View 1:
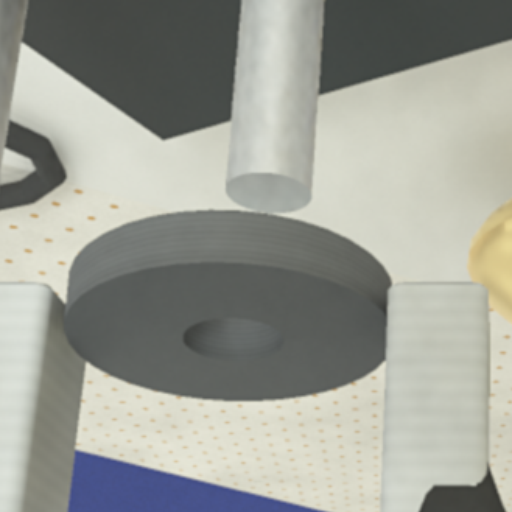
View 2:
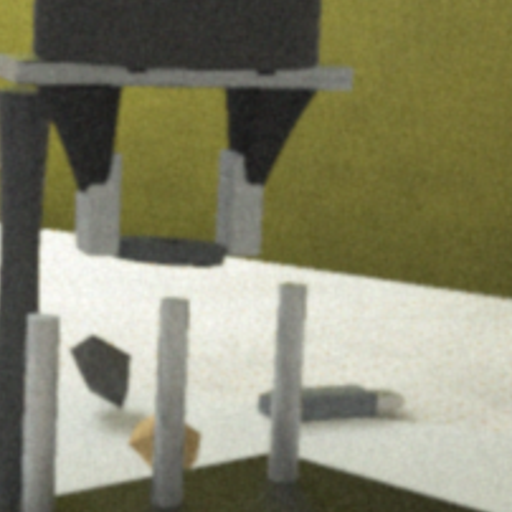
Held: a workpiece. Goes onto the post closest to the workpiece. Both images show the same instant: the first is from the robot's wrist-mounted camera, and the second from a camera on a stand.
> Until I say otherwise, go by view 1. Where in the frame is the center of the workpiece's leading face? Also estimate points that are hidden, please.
[235, 290]
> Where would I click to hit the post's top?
[268, 193]
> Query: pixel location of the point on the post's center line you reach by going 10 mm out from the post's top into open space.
[261, 287]
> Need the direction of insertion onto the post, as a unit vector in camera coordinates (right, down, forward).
[0.00, -0.94, 0.34]
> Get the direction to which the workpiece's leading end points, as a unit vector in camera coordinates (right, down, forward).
[-0.06, -0.92, 0.40]
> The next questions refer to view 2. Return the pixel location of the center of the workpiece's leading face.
[167, 261]
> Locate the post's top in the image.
[175, 299]
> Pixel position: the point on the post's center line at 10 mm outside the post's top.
[176, 262]
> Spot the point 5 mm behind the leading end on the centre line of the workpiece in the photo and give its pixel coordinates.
[169, 242]
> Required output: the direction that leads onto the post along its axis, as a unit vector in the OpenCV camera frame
[-0.05, 0.98, 0.18]
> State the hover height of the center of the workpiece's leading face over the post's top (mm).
10.4 mm
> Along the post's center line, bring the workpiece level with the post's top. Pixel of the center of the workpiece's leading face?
[166, 299]
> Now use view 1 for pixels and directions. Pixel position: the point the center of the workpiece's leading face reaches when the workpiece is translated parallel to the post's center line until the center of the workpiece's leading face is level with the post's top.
[243, 193]
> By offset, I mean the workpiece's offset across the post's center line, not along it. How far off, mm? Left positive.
2.4 mm
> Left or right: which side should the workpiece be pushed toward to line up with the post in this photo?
right
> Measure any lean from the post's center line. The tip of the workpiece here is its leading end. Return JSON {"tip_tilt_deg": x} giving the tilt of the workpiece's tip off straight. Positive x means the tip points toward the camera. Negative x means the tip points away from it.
{"tip_tilt_deg": -4.1}
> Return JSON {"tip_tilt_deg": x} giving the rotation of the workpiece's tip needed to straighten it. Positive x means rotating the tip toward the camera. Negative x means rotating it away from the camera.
{"tip_tilt_deg": 4.1}
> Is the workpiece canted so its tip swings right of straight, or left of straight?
Left
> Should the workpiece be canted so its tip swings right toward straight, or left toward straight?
Right
